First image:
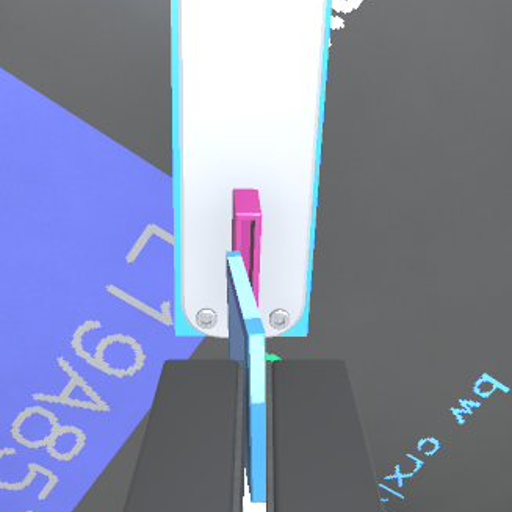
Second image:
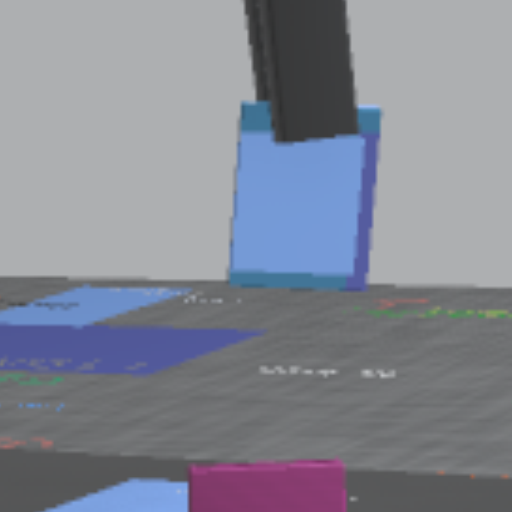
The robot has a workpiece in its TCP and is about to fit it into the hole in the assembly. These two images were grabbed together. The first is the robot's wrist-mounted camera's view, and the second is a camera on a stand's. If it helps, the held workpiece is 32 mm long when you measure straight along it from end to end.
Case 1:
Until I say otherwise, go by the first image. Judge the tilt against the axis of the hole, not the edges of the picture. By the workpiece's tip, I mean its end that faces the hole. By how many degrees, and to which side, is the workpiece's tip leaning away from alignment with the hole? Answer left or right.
4 degrees, left

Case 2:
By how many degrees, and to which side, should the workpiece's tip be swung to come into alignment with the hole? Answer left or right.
4 degrees, right

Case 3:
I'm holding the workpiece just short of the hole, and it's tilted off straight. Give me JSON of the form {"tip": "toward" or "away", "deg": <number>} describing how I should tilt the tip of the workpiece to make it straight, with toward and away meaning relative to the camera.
{"tip": "toward", "deg": 5}

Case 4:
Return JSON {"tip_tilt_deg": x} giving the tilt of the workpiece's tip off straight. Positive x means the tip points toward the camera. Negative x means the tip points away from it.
{"tip_tilt_deg": -5}

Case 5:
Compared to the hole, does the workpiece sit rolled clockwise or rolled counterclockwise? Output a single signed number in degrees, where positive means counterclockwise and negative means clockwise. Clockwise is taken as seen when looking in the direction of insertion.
+2

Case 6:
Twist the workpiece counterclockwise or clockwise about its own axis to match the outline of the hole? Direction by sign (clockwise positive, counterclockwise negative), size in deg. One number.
+2

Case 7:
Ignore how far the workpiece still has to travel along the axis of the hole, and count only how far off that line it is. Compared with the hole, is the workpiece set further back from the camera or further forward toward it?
Further forward
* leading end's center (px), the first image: (234, 322)
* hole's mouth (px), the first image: (246, 279)
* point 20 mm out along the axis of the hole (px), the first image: (251, 328)
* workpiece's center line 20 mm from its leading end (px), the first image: (247, 379)
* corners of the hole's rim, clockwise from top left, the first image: (241, 219), (255, 220), (250, 334), (238, 334)
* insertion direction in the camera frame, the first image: [-0.06, -0.48, 0.87]
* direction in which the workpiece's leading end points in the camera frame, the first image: [-0.12, -0.40, 0.91]
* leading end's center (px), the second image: (296, 288)
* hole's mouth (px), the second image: (265, 464)
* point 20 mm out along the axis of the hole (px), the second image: (262, 351)
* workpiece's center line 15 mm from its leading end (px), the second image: (303, 202)
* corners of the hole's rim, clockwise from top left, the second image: (194, 466), (334, 459), (336, 462), (196, 468)
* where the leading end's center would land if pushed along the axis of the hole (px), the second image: (300, 459)
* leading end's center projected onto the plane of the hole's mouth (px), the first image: (229, 247)

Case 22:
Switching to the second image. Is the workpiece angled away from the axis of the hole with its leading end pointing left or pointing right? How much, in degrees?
6° left

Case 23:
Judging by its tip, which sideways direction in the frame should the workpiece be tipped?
Right

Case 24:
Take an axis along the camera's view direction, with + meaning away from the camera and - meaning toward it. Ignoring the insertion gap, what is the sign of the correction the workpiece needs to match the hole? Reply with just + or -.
-
